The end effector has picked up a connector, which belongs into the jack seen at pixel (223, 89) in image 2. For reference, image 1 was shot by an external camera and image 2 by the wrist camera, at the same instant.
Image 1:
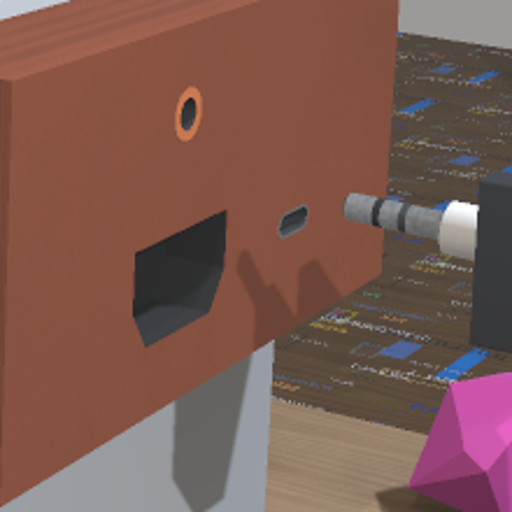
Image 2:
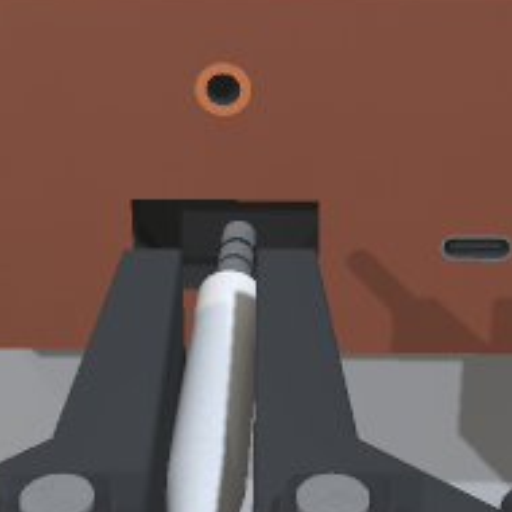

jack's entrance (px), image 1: (188, 114)
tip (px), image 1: (346, 205)
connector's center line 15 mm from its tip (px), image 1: (457, 229)
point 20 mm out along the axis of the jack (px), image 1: (332, 139)
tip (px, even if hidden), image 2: (239, 232)
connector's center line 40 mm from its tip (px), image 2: (207, 467)
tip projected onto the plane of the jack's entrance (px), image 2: (246, 155)
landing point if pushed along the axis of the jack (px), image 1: (195, 177)

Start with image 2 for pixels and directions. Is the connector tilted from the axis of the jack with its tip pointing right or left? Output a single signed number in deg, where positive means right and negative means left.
1

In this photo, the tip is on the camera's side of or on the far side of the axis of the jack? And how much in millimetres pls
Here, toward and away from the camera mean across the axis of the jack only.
far side, 8.5 mm

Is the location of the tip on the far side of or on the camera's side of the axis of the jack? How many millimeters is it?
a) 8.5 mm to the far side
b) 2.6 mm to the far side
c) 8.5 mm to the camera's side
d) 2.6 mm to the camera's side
a

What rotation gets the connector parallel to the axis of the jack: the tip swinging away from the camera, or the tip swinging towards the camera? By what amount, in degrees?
away, 1°

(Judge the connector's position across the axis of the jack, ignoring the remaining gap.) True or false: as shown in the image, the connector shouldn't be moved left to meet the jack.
False

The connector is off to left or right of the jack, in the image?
Right

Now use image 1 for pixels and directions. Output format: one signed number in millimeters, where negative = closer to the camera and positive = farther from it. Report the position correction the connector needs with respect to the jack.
-5.2
